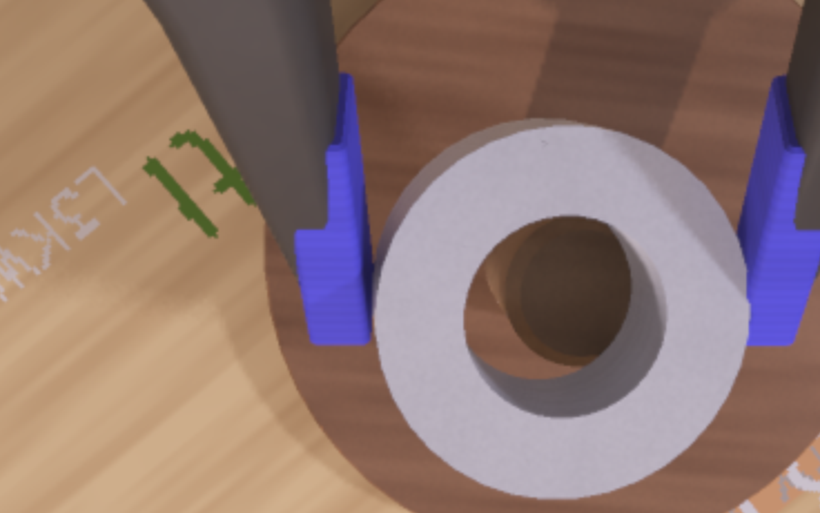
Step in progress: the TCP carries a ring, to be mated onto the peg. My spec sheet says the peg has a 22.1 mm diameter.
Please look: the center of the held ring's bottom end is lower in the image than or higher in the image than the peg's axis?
Higher
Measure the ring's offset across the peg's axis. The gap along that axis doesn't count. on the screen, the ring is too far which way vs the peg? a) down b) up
b
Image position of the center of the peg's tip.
(584, 293)
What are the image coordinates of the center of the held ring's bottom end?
(541, 290)
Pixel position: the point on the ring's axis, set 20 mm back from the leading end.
(566, 318)
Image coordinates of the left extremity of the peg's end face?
(520, 295)
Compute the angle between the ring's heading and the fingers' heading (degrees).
49°
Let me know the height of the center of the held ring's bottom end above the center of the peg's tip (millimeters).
1.8 mm
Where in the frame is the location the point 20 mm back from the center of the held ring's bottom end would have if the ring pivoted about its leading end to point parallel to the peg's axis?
(565, 320)
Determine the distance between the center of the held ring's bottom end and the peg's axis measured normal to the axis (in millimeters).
6.4 mm
